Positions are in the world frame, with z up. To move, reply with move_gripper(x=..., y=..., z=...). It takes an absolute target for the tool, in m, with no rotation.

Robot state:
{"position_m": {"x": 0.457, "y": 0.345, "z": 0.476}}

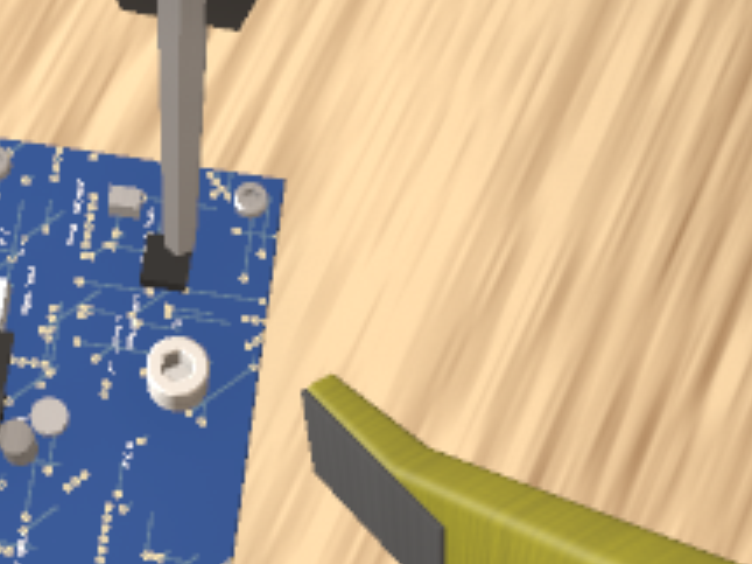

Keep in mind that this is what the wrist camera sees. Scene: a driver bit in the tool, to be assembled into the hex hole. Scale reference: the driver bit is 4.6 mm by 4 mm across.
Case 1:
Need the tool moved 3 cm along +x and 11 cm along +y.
move_gripper(x=0.487, y=0.455, z=0.476)
